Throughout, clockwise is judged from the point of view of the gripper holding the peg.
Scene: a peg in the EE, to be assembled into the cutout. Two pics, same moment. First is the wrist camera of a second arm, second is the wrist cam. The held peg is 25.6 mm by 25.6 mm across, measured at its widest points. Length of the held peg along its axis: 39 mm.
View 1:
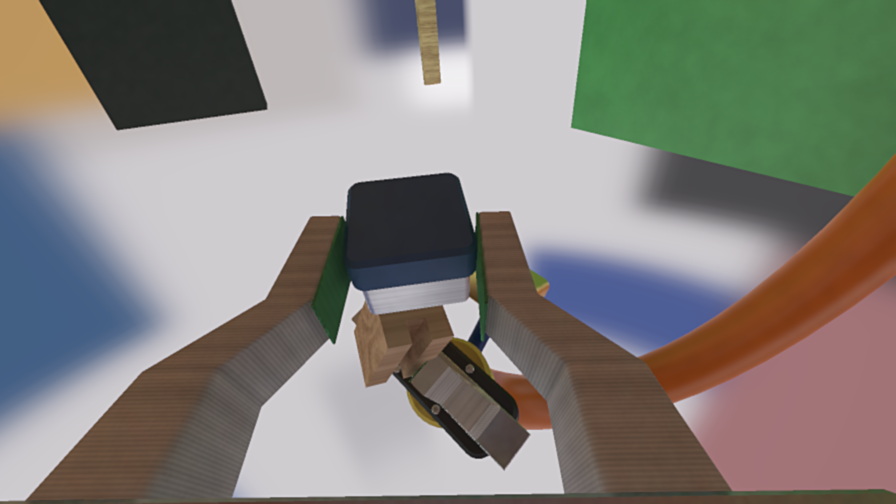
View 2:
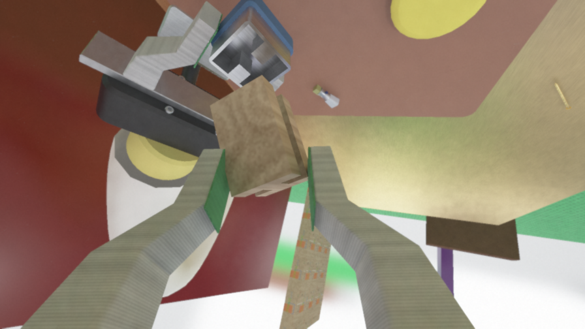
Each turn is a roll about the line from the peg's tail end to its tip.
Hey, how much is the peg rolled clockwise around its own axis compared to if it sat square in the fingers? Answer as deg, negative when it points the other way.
-22.3
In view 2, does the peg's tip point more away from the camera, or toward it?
away
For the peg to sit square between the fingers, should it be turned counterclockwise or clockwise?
clockwise
